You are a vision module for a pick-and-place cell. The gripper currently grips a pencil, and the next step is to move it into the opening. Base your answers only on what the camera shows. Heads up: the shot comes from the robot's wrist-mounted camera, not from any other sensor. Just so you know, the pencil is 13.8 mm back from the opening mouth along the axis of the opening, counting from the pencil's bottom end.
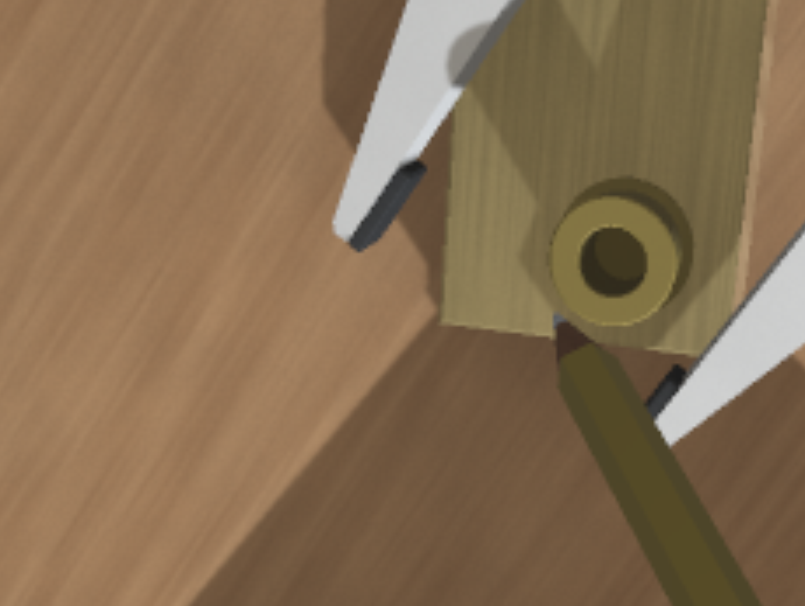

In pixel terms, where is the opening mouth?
(612, 261)
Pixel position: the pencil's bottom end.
(555, 315)
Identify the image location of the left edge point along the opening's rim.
(578, 261)
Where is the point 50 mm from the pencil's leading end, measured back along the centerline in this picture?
(672, 526)
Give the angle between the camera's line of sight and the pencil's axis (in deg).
34.3°
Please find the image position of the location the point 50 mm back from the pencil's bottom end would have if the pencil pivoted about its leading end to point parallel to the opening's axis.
(511, 359)
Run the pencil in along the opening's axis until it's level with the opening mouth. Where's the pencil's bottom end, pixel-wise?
(565, 306)
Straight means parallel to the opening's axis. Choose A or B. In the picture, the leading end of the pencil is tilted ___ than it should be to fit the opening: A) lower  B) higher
B
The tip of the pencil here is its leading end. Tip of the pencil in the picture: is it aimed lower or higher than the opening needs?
higher
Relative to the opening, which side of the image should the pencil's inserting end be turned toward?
Right
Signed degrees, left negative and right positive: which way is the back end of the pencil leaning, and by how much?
+20.0°
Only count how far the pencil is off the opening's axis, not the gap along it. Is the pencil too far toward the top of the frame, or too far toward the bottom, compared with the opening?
Too far toward the bottom
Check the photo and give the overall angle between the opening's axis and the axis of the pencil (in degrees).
32.9°
